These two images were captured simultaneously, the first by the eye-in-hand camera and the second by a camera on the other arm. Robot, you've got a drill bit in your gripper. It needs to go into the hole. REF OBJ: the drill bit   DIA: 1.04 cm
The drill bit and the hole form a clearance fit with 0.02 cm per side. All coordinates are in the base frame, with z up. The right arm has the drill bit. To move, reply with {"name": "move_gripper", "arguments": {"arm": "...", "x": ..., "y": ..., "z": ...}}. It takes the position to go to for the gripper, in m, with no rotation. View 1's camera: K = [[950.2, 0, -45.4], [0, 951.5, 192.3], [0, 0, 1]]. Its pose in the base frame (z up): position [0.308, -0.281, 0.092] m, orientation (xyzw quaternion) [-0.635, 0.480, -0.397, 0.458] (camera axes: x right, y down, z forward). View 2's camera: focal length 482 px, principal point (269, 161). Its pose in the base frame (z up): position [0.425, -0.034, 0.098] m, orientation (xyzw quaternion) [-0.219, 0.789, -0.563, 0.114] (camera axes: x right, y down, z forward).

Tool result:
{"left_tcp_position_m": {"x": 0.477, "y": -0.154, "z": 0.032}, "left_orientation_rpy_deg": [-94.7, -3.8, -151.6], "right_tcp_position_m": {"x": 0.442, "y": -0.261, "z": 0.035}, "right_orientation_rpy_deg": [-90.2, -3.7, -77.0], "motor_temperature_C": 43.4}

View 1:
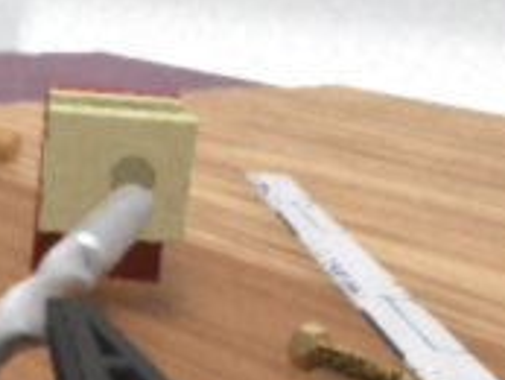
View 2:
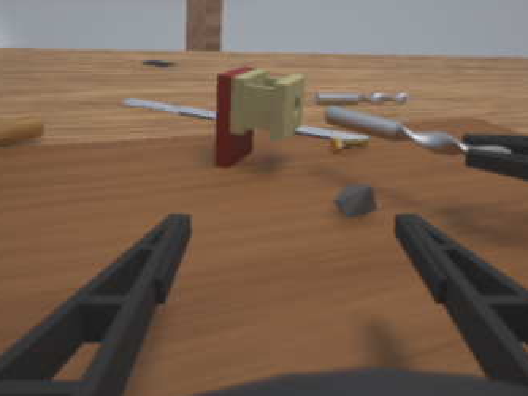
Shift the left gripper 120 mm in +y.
{"name": "move_gripper", "arguments": {"arm": "left", "x": 0.477, "y": -0.034, "z": 0.032}}
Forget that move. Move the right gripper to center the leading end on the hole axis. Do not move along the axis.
{"name": "move_gripper", "arguments": {"arm": "right", "x": 0.442, "y": -0.262, "z": 0.036}}
